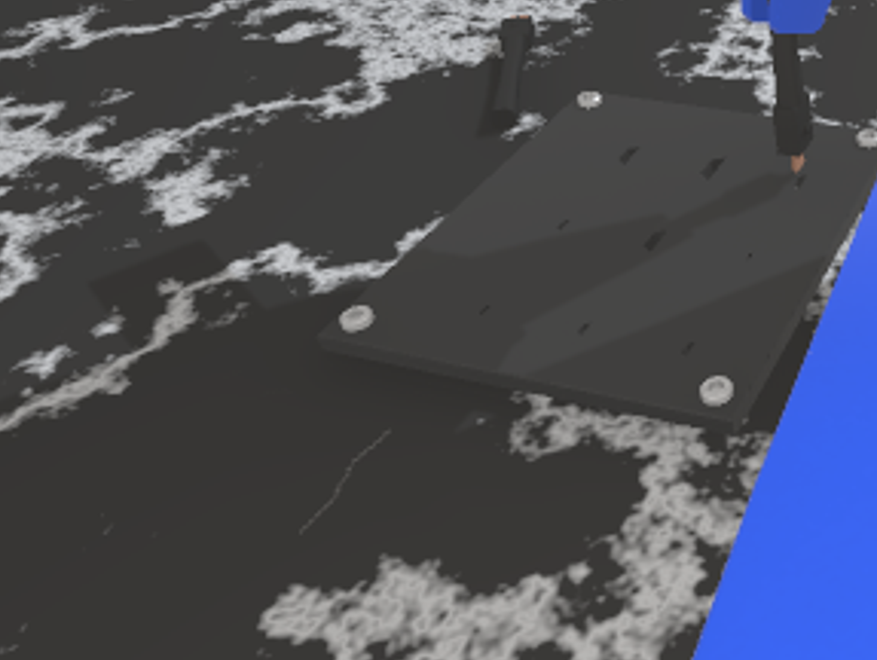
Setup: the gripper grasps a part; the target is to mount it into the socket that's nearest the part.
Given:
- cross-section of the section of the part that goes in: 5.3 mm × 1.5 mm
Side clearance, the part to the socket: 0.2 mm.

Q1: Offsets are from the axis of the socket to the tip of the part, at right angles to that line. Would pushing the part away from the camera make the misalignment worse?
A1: Yes
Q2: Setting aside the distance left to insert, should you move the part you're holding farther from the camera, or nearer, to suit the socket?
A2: Nearer
